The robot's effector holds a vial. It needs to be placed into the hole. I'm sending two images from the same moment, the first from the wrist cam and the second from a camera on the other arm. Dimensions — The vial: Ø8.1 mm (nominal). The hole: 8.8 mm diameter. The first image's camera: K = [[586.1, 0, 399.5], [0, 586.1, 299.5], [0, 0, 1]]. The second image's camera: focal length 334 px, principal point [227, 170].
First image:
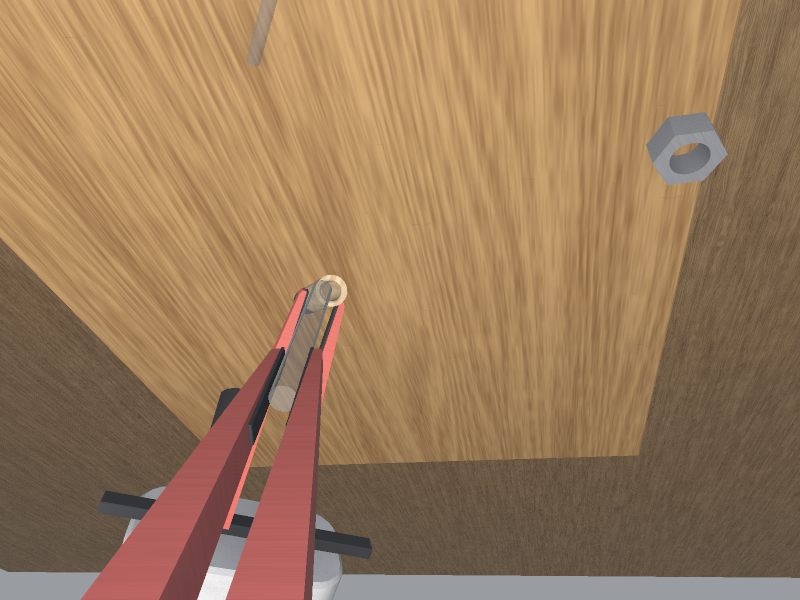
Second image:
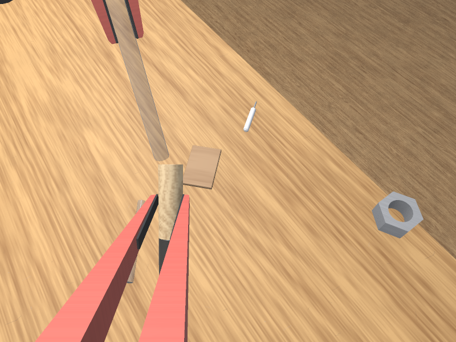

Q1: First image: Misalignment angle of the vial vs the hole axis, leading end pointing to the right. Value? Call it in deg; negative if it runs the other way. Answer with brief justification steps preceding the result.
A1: Leading end at [322, 288]
50 mm back along its center line: [303, 341]
If it were straight, that would be at [350, 275]
The difference has a component of 41.9 px to the left
At about 3.01 px/mm, that's 41.9 / 3.01 = 13.9 mm
Its back end leans asin(13.9 / 50) = 16° that way, so its leading end points to the right
So: 16

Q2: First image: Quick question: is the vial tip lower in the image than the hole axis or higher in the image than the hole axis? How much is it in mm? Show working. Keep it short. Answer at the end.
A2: Leading end at [322, 288], hole at [331, 290]
Gap along the axis ≈ 3.7 mm
Pushed straight in, it lands at [320, 289]
Its miss has a component of 0.9 px toward the top of the picture
Scale that way ≈ 2.39 px/mm
Offset = 0.9 / 2.39 = 0.4 mm
So: higher, 0.4 mm

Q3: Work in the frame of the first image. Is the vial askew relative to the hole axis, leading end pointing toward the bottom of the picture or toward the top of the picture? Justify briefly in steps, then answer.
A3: Leading end at [322, 288]
50 mm back along its center line: [303, 341]
If it were straight, that would be at [350, 275]
The difference has a component of 65.5 px toward the bottom of the picture
At about 3.04 px/mm, that's 65.5 / 3.04 = 21.5 mm
Its back end leans asin(21.5 / 50) = 25° that way, so its leading end points toward the top of the picture
So: up

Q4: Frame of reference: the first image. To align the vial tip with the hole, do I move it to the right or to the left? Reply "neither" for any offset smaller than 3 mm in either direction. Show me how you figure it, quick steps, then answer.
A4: Leading end at [322, 288], hole at [331, 290]
Gap along the axis ≈ 3.7 mm
Pushed straight in, it lands at [320, 289]
Its miss has a component of 10.9 px to the left
Scale that way ≈ 2.38 px/mm
Offset = 10.9 / 2.38 = 4.6 mm
So: right
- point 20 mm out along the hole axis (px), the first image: [341, 286]
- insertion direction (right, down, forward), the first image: [-0.31, 0.07, 0.95]
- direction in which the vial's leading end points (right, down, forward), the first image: [0.00, -0.36, 0.93]
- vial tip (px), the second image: [162, 157]
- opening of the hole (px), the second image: [170, 164]
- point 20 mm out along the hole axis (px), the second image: [170, 127]
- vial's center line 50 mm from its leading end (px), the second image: [134, 65]
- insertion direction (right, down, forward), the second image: [0.00, 1.00, 0.03]
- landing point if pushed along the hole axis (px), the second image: [162, 164]
